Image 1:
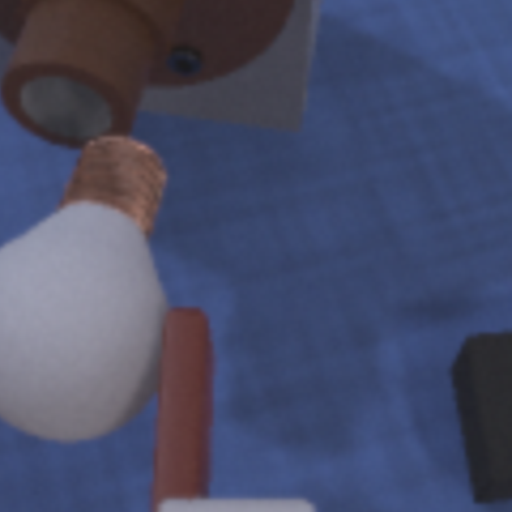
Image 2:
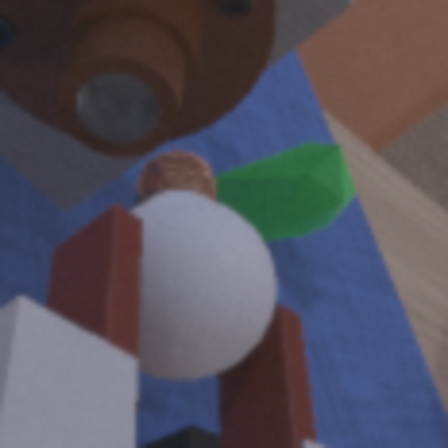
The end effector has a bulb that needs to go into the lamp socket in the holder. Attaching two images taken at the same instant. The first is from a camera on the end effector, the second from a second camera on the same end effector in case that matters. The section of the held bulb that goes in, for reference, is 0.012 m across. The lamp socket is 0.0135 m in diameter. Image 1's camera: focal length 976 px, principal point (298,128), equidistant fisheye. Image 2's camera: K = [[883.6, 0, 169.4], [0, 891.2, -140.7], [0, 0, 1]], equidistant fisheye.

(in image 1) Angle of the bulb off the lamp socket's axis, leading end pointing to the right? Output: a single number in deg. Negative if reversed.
3

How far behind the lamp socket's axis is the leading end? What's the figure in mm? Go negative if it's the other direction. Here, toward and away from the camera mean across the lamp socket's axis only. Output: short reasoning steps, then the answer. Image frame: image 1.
Image 1: leading end at (123,167), lamp socket at (65,108)
Image 2: leading end at (176,181), lamp socket at (117,108)
Let g be the gap along the axis, d the offset away from image 1's camera, and s the offset to the right in image 1
s ≈ 9.8 mm
In image 1 it looks 4.7 mm out along the axis: 0.82 g + 0.57 d - 0.02 s = 4.7
In image 2 it looks 11.5 mm across the axis (right is positive): -0.76 d + 0.65 s = 11.5
Solving: g = 10.7 mm, d = -6.7 mm
=> -6.7

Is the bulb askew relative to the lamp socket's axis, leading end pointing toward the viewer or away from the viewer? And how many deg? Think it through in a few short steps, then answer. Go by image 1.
If it were straight, the bulb would be seen about 57° from end-on
It's seen about 49° from end-on
Its tail end leans 57 - 49 = 8° toward the viewer, so its leading end points away from the viewer
=> away, 8°
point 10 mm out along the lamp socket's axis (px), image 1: (46,166)
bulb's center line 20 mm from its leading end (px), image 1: (81,289)
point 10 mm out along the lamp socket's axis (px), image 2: (108,144)
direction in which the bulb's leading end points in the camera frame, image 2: [-0.02, -0.19, 0.98]
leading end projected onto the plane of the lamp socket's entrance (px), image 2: (182,141)
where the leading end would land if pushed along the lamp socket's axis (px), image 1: (141,103)

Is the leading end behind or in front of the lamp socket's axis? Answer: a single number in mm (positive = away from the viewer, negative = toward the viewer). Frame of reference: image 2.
3.9
